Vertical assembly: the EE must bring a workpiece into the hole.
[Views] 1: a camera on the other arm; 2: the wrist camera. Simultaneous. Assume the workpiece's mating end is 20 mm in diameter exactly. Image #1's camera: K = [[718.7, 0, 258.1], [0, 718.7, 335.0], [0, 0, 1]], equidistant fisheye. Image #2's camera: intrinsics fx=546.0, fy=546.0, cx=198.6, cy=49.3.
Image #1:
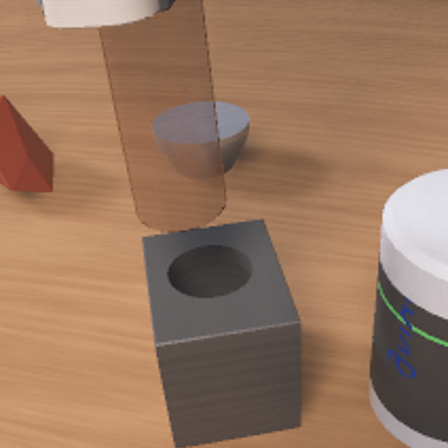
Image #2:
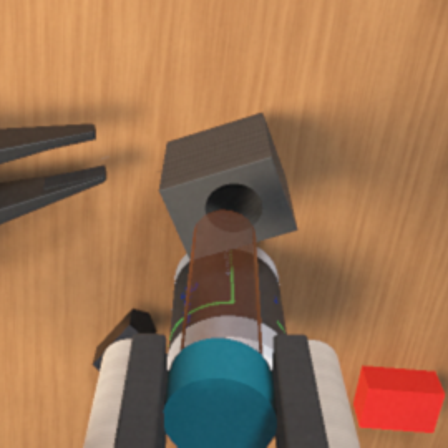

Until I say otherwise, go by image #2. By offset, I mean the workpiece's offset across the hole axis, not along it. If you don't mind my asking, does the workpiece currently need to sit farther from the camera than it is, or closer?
farther
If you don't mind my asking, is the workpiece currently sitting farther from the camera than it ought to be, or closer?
closer
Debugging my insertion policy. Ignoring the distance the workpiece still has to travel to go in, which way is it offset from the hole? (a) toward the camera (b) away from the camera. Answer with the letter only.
a
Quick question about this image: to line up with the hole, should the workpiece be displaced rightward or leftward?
It should be displaced rightward.
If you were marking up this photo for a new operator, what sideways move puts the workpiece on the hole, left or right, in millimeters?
Right, 3.5 mm
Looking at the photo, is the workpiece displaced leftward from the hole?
Yes
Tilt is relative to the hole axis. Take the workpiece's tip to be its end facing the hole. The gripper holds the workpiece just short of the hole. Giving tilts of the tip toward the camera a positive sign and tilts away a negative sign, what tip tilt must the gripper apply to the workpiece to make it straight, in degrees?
+2°
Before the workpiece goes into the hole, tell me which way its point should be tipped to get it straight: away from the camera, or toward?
Toward
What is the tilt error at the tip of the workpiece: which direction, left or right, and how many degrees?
Right, 2°
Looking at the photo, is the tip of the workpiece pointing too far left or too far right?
It's pointing too far right.
